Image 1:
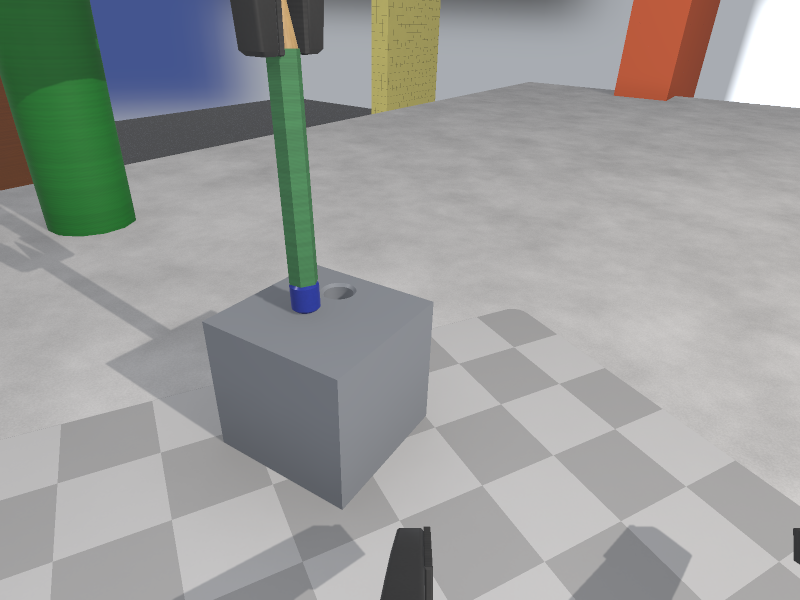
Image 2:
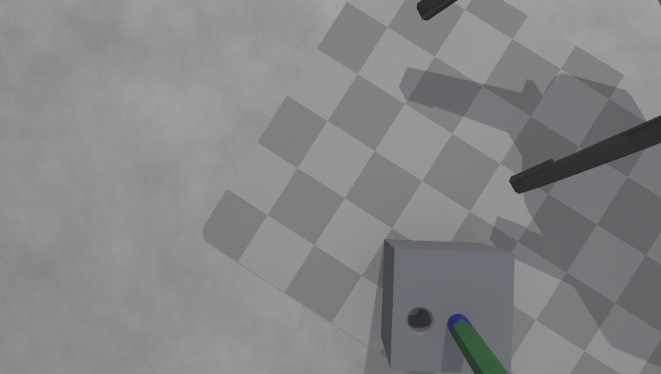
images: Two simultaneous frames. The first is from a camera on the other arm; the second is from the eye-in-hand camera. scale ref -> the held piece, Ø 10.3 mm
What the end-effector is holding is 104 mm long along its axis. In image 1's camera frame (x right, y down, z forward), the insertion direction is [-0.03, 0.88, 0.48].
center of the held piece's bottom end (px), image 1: (306, 308)
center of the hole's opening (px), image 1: (338, 290)
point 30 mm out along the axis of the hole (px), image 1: (336, 215)
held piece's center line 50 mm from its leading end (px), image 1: (293, 166)
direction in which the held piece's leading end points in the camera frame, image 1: [0.00, 0.90, 0.43]
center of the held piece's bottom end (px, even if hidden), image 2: (457, 323)
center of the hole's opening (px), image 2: (420, 321)
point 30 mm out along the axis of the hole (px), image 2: (432, 339)
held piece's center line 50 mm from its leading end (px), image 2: (486, 366)
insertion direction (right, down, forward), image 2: [0.02, 0.02, 1.00]
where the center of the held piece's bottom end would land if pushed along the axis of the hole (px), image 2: (457, 323)
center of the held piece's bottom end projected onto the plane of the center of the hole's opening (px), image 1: (306, 309)
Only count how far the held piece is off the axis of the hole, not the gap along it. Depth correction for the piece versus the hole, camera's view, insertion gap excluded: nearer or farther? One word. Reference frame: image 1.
farther
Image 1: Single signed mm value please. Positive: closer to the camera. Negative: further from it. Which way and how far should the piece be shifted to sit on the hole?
-13.2
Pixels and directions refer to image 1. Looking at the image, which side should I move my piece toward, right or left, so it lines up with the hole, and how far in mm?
Right, 12.0 mm
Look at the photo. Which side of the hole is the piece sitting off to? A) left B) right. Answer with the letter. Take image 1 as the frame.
A
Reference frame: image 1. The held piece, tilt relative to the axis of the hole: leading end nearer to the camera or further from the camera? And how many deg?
nearer, 3 degrees
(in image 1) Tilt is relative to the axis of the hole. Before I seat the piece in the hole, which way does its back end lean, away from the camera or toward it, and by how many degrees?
Away from the camera, by 3 degrees.
